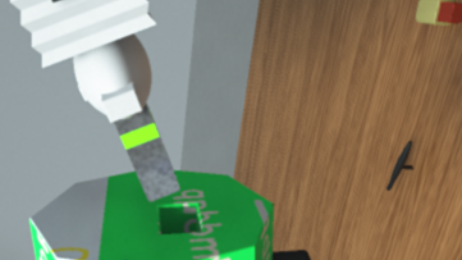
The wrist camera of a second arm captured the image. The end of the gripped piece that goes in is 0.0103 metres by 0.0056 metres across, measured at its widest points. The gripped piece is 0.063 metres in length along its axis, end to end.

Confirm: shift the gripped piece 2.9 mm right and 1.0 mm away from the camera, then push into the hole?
No. Tilt the gripped piece's tail end 17.6° right and 4.2° away from the camera, pivoting on its leading end. Roll it 4.1° clockwise, as seen from its tail end. Then make that move, and slide it straight in.
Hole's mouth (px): (179, 217)
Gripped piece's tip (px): (161, 184)
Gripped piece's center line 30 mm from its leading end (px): (90, 13)
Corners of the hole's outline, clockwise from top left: (158, 205), (195, 203), (201, 231), (161, 233)
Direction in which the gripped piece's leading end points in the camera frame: [0.30, 0.80, 0.52]
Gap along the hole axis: 7.1 mm
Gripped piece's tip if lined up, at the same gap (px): (177, 181)
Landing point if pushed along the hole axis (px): (163, 220)
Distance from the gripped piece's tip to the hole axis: 3.0 mm
